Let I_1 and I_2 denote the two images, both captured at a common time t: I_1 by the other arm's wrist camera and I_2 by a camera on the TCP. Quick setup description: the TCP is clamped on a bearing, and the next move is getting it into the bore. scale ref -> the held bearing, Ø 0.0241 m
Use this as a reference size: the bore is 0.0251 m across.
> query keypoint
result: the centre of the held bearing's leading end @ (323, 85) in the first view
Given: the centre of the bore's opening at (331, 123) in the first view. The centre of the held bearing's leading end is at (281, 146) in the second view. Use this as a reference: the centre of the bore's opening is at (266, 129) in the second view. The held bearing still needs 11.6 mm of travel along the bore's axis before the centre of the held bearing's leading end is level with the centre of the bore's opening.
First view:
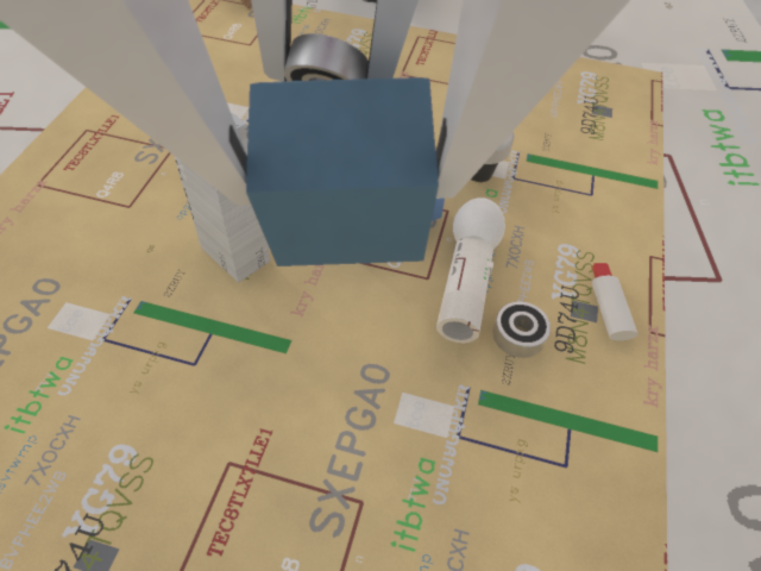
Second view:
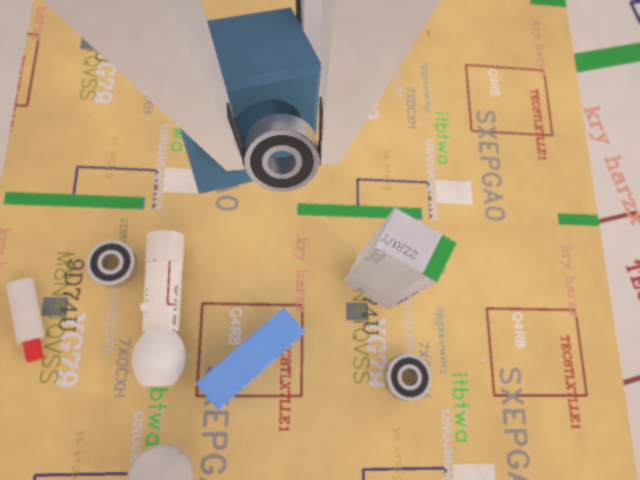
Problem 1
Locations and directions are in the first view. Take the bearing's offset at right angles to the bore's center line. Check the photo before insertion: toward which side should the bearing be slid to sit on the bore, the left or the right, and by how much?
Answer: The right, 2.2 mm

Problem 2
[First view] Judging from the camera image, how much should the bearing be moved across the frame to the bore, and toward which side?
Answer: 2.2 mm toward the right

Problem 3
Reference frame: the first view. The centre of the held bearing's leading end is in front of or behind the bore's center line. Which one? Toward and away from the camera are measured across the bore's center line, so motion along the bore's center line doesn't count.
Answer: in front

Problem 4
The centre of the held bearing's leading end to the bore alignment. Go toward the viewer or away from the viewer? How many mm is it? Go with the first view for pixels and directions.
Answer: away, 2.6 mm

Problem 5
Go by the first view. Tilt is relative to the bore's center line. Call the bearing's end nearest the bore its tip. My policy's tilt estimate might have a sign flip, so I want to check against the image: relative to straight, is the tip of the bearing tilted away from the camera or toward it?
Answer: The tip is tilted away from the camera.

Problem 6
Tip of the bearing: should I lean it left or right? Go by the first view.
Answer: Right.

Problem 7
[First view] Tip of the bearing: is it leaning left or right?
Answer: Left.

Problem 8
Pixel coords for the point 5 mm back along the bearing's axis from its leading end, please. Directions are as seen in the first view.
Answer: (327, 69)

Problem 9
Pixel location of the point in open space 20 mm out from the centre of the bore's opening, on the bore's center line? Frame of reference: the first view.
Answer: (330, 67)

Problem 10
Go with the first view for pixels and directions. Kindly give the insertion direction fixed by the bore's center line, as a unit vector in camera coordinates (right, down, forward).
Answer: [0.04, 0.94, -0.33]

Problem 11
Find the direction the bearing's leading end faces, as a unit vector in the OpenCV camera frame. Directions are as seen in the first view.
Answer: [-0.24, 0.97, -0.09]

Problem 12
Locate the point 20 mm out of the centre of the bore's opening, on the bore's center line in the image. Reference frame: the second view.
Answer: (283, 171)

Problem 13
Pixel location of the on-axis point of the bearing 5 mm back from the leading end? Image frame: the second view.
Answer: (281, 154)

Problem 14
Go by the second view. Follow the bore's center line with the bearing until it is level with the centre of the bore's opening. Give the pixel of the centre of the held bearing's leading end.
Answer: (271, 122)

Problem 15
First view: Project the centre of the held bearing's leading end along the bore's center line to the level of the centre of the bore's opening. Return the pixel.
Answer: (323, 118)
